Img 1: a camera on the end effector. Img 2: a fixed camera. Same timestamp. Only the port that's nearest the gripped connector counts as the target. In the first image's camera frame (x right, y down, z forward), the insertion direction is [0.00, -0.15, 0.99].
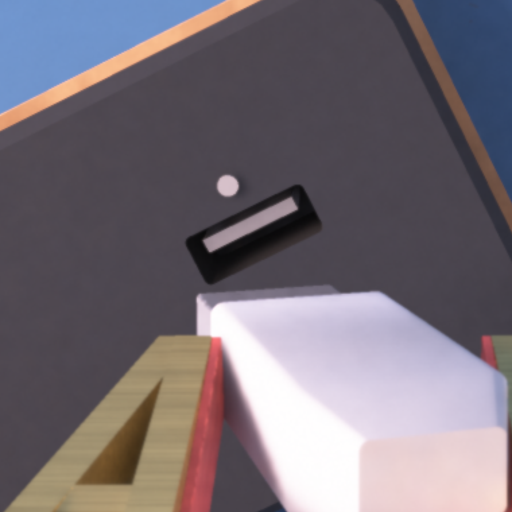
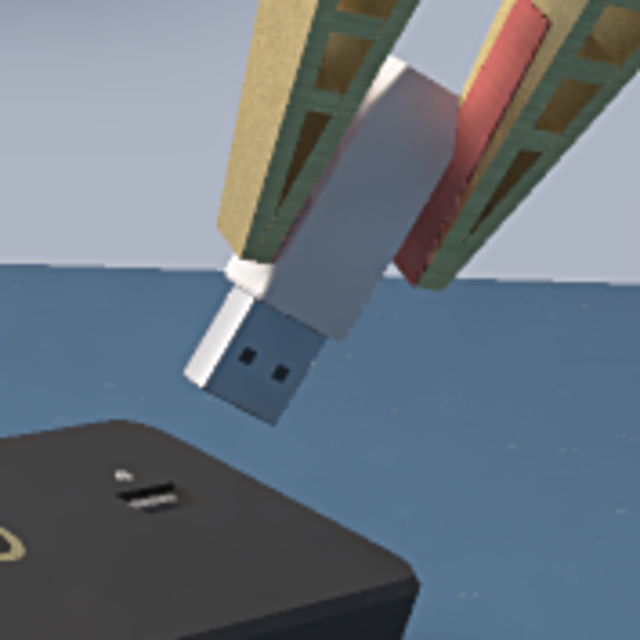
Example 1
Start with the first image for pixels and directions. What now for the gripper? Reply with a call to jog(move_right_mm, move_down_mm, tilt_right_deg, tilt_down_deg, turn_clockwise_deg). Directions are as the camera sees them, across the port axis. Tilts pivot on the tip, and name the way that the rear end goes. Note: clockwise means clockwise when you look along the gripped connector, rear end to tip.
jog(-1.9, -3.8, -17, 3, -27)

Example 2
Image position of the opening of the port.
(253, 234)

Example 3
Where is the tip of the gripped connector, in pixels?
(265, 314)

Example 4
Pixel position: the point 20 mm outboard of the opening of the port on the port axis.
(237, 288)

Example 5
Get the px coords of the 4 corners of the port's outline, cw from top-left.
(182, 239), (300, 181), (325, 229), (207, 287)

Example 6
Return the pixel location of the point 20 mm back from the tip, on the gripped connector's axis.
(327, 374)

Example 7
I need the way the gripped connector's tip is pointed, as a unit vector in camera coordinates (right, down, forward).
[-0.28, -0.10, 0.95]

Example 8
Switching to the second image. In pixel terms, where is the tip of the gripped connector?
(228, 401)

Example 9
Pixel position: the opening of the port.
(160, 498)

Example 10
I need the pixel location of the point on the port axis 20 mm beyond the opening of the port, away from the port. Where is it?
(214, 338)

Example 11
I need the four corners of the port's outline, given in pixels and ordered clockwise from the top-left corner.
(112, 494), (172, 482), (208, 501), (148, 514)

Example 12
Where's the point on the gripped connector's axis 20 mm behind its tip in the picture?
(318, 248)

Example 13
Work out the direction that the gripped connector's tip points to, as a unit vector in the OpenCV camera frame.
[-0.50, 0.86, 0.03]

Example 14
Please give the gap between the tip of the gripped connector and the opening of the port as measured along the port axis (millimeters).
14.1

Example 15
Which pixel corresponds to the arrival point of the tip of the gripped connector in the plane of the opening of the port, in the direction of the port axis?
(190, 514)

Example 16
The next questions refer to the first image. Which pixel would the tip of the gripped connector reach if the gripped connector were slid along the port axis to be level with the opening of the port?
(274, 273)
